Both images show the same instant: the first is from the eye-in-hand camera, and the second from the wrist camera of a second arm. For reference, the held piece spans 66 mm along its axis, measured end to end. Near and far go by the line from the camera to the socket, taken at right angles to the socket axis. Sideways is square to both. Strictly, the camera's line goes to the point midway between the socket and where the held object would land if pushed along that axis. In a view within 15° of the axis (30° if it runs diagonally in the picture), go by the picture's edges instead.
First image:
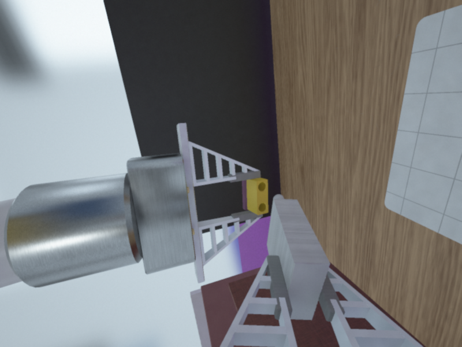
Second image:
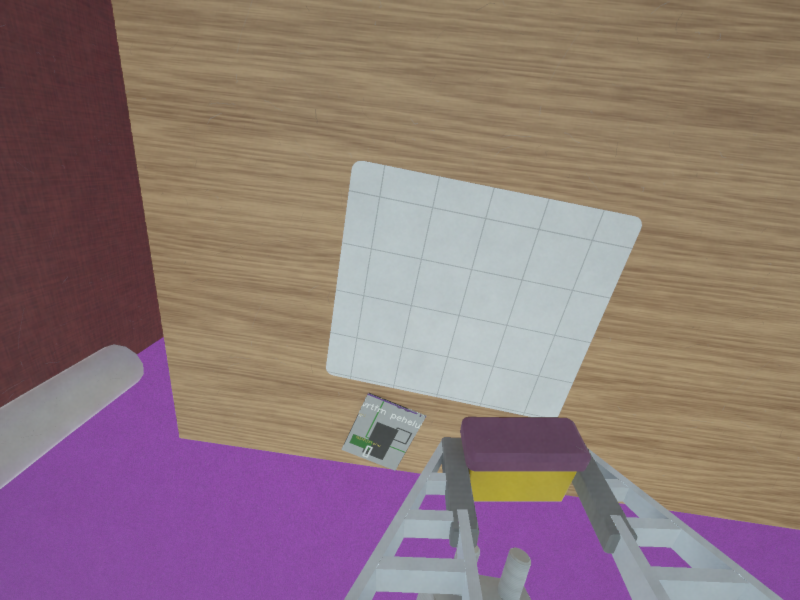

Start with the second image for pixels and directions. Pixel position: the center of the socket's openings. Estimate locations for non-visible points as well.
(508, 482)
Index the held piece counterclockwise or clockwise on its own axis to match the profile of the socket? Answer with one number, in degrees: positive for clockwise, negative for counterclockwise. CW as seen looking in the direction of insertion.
-1
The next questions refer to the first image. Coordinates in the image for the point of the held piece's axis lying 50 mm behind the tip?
(294, 265)
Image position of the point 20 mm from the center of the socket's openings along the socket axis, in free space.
(277, 203)
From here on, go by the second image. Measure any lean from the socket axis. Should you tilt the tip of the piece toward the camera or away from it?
toward
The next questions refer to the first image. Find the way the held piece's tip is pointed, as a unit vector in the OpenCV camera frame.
[0.01, -0.42, 0.91]
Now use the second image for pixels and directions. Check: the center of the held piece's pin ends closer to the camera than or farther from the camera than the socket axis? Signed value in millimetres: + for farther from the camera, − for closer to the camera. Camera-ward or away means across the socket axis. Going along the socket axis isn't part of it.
-7
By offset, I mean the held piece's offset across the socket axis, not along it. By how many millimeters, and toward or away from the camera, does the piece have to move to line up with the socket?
7 mm away from the camera.
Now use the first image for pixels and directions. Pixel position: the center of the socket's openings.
(262, 197)
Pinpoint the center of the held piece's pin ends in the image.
(276, 209)
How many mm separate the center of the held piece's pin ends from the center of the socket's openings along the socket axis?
28 mm
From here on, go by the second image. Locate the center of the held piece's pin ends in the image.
(495, 550)
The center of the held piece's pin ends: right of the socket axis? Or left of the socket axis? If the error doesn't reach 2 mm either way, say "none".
right
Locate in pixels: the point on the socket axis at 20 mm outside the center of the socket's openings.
(497, 515)
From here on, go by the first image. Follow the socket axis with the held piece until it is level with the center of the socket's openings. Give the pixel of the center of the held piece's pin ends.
(255, 199)
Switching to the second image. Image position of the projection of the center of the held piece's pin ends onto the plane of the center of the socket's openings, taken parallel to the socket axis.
(511, 507)
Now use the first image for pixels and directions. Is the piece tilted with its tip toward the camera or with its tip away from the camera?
It's tilted 18° with its tip away from the camera.
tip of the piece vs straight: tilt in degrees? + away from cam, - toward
+18°
